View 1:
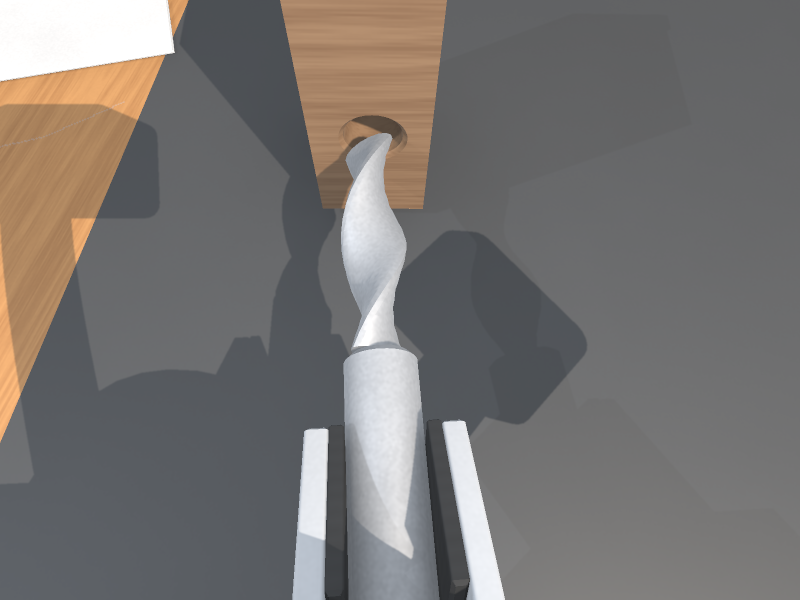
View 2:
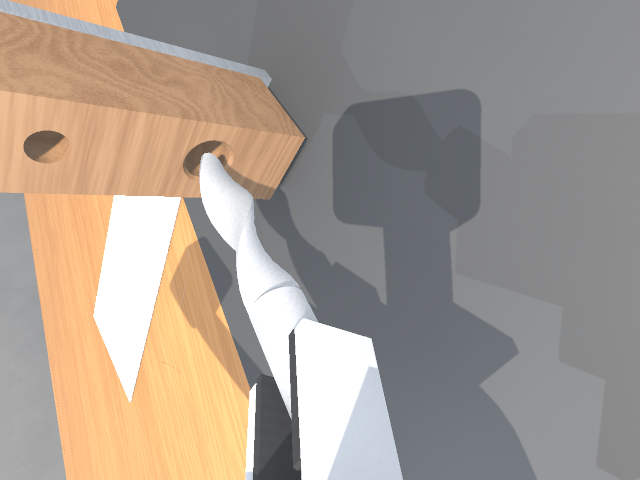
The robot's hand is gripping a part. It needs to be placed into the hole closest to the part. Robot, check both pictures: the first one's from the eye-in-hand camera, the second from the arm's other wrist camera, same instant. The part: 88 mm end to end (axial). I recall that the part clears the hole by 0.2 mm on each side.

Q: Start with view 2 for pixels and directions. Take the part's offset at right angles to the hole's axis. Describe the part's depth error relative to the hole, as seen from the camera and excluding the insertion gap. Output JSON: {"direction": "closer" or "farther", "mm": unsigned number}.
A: {"direction": "farther", "mm": 1}

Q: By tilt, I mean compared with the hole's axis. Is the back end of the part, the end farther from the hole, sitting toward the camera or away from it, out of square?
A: Toward the camera

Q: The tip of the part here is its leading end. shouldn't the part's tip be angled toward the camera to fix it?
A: yes

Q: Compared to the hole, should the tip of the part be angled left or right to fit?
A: Left.

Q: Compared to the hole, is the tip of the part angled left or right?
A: Right.
